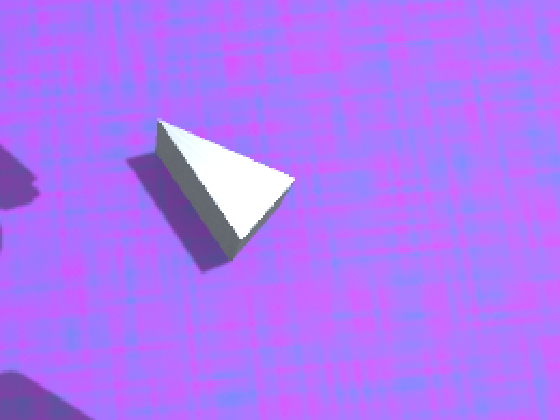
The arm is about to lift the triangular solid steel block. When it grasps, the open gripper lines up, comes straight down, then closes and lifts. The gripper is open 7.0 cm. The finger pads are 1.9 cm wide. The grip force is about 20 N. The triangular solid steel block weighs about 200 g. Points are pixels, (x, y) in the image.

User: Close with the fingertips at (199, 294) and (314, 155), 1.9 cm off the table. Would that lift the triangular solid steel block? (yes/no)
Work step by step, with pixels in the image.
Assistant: Way in: clear.
The fingers overlap it by 1.2 cm from their tips.
Width at the pads: 3.0 cm
Once gripped, the pads press on it head-on.
Weight: about 200 g
Center of mass: (226, 193), 1.5 cm horizontally from the middle of where it's gripped
The pads can hold that.
Answer: yes
